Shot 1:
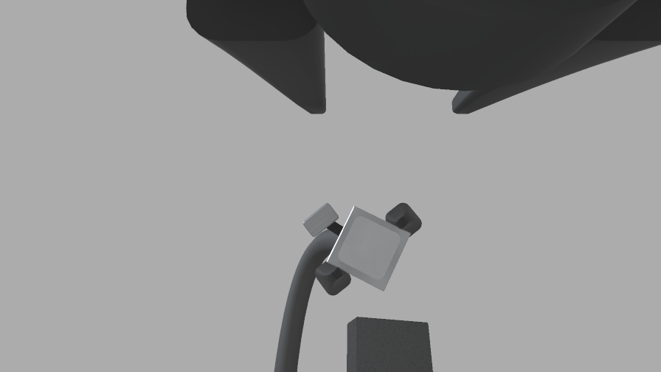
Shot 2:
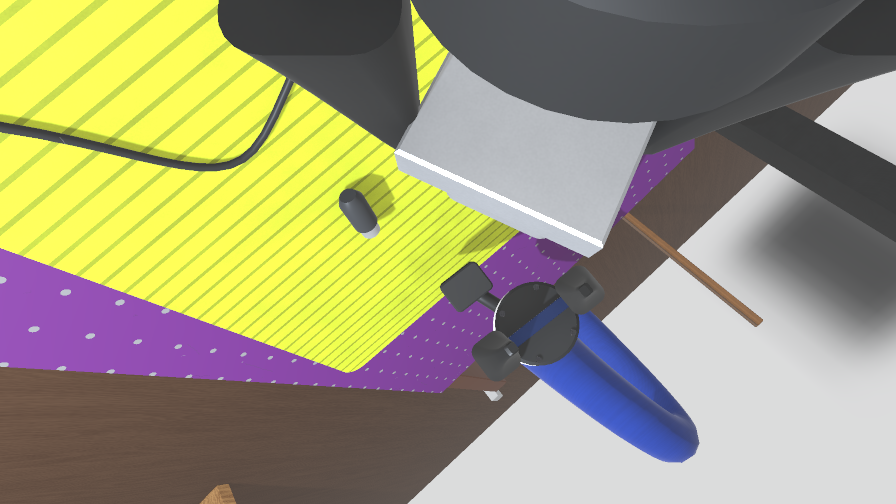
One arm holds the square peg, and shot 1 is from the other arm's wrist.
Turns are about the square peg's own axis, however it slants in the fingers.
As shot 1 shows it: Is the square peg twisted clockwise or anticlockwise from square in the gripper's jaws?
Anticlockwise

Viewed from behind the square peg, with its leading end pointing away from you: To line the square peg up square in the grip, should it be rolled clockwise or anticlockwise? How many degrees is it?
26° anticlockwise

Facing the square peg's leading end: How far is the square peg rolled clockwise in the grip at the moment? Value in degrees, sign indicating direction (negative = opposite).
-26
